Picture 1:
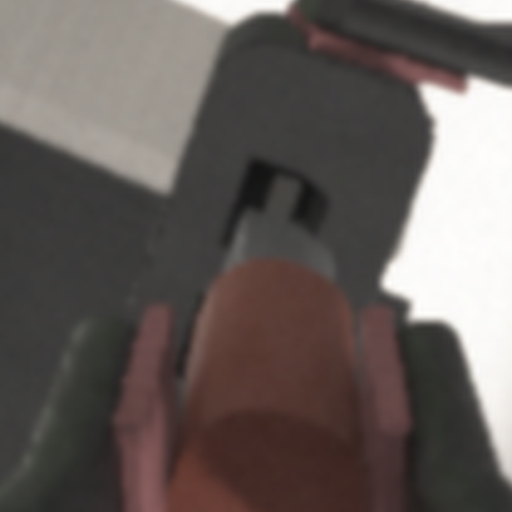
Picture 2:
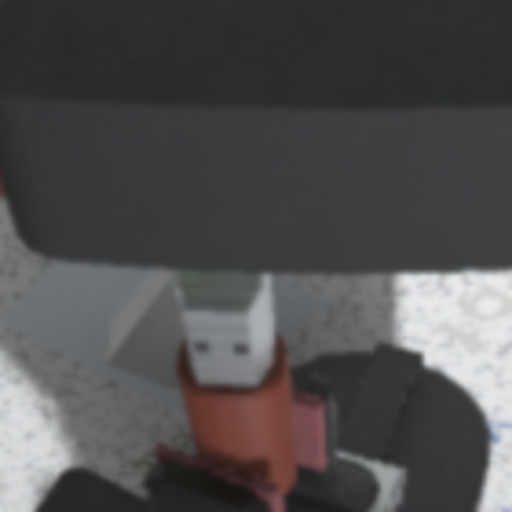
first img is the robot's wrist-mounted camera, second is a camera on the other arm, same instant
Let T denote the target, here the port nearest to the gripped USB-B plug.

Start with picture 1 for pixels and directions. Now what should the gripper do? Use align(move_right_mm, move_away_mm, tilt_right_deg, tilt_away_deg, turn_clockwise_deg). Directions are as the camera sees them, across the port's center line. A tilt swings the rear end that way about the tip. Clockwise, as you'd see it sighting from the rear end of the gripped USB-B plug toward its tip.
align(0.0, 0.0, 0, 0, 0)
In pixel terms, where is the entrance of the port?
(277, 215)
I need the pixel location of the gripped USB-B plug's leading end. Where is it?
(274, 270)
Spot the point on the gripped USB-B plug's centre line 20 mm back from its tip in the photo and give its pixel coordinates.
(270, 383)
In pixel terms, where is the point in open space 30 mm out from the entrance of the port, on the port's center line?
(271, 362)
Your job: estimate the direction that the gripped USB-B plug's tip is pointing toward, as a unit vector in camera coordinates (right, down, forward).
[0.01, -0.24, 0.97]
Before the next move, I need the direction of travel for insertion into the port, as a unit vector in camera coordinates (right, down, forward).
[0.01, -0.24, 0.97]
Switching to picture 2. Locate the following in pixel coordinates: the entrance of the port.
(204, 173)
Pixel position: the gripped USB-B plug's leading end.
(219, 279)
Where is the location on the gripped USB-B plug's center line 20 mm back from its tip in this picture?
(238, 399)
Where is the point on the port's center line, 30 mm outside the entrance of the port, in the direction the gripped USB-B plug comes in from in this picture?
(235, 383)
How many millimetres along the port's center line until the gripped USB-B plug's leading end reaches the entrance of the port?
13.2 mm
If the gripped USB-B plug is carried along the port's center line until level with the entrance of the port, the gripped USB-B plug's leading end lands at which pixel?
(204, 173)
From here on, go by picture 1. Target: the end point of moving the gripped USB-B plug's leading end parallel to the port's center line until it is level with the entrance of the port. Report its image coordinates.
(277, 215)
